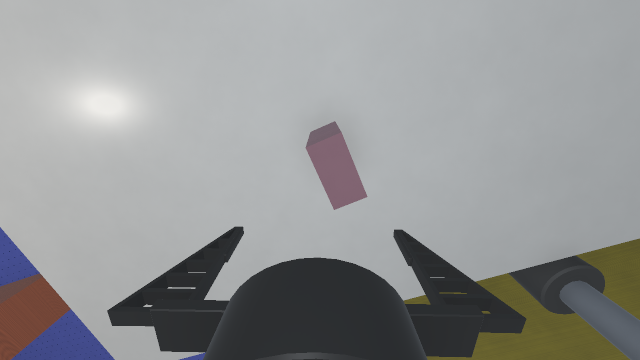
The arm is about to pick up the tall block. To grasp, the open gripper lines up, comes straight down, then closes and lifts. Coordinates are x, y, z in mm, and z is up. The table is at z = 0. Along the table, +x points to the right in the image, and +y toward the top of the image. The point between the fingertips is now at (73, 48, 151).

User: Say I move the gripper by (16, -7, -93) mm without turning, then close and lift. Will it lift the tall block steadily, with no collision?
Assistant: No.

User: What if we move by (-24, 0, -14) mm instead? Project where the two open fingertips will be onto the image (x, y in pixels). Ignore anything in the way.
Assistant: (218, 220) and (357, 223)

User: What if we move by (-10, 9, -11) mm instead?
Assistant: (233, 212) and (377, 215)
